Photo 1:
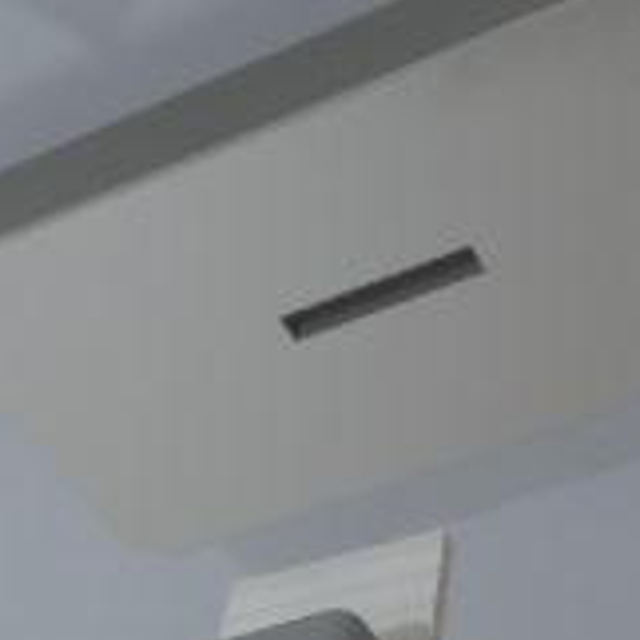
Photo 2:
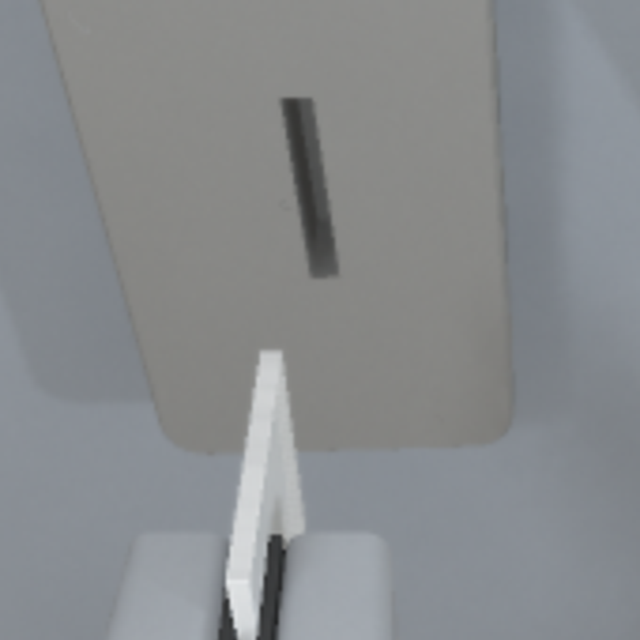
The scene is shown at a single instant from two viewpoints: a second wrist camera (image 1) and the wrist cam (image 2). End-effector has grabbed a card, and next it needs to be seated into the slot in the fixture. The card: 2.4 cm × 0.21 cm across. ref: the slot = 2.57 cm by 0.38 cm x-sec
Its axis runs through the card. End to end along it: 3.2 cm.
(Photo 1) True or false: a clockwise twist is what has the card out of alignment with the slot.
True
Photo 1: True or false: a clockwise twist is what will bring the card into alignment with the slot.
False
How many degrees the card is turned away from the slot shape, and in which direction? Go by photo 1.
2° clockwise
